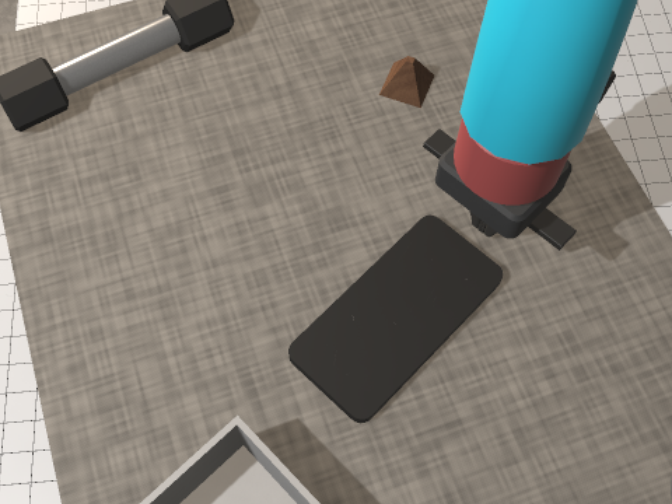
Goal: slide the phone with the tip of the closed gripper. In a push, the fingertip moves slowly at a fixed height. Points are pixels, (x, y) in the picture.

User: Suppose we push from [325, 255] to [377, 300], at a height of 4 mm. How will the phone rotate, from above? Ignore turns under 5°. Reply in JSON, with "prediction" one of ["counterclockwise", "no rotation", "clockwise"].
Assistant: {"prediction": "no rotation"}
